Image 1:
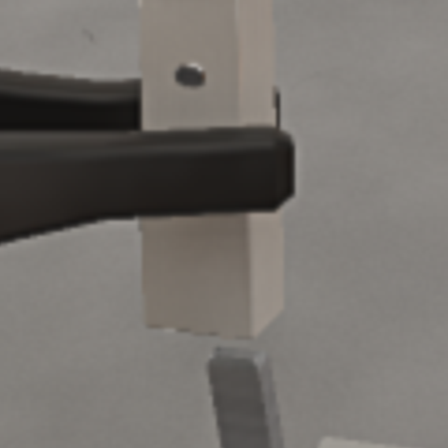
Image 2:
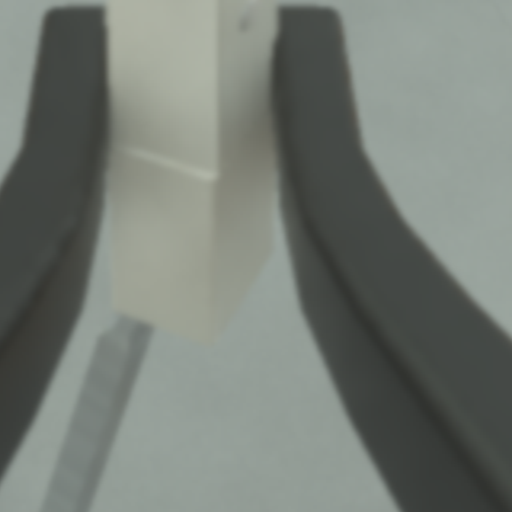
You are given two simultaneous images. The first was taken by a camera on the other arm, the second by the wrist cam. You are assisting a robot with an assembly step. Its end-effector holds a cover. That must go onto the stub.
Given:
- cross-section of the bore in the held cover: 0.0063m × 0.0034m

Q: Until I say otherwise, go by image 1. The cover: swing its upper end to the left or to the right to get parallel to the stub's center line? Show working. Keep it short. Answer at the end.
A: Leading end at (214, 318)
30 mm back along its center line: (207, 26)
If it were straight, that would be at (170, 59)
The difference has a component of 42.7 px to the right
At about 10.31 px/mm, that's 42.7 / 10.31 = 4.1 mm
Its upper end leans asin(4.1 / 30) = 8° that way, so its leading end points to the left
=> Left
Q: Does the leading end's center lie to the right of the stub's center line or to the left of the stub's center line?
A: Left
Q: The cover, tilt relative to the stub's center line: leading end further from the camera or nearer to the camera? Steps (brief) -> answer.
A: If it were straight, the cover would be seen about 54° from end-on
It's seen about 69° from end-on
Its upper end leans 69 - 54 = 15° further from the camera, so its leading end points nearer to the camera
=> Nearer
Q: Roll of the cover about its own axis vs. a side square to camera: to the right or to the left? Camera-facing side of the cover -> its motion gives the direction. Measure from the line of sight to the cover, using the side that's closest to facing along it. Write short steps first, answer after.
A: Across its leading end, its midline runs from (160, 311) to (270, 325)
Square to the camera, that would run from (154, 320) to (274, 316)
So it's rolled about 24° to the left
=> Left
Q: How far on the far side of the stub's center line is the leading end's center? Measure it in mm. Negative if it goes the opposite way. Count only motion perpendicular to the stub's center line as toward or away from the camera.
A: -3.5
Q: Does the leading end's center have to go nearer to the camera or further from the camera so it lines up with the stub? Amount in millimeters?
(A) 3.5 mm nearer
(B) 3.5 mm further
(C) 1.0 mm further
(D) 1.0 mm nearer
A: B
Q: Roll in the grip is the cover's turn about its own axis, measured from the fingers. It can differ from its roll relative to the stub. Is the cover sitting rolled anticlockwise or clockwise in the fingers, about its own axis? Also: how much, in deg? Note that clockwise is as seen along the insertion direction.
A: 27° clockwise
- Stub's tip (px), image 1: (236, 353)
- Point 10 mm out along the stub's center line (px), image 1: (223, 271)
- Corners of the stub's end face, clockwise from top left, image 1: (219, 346), (258, 351), (253, 360), (214, 354)
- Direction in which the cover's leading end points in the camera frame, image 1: [0.02, 0.99, 0.11]
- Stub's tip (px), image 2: (133, 314)
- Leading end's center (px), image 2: (194, 279)
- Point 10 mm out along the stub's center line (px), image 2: (161, 231)
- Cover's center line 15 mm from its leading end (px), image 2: (194, 123)
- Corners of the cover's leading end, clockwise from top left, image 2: (178, 215), (276, 250), (213, 352), (108, 311)
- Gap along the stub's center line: 7.2 mm
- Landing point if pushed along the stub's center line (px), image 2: (173, 338)
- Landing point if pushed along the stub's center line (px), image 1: (224, 376)
